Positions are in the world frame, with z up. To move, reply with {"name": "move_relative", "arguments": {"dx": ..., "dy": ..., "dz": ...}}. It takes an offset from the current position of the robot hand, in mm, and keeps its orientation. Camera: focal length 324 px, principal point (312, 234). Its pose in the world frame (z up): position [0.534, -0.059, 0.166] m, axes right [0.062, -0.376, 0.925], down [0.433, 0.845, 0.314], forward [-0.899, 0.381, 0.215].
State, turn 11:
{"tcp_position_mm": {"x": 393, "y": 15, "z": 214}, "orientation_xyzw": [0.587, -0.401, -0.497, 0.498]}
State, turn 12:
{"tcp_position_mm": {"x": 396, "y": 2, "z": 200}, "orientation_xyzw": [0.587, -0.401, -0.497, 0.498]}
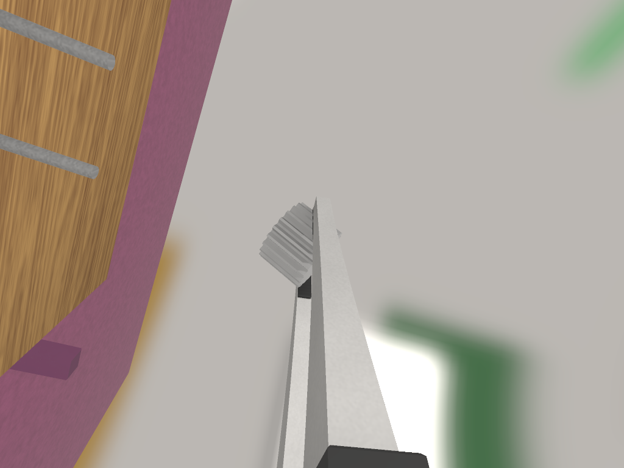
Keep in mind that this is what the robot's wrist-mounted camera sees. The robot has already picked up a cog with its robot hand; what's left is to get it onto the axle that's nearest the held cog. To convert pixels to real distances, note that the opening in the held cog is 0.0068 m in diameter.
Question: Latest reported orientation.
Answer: [0.587, -0.401, -0.497, 0.498]
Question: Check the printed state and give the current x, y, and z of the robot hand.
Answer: {"x": 396, "y": 2, "z": 200}
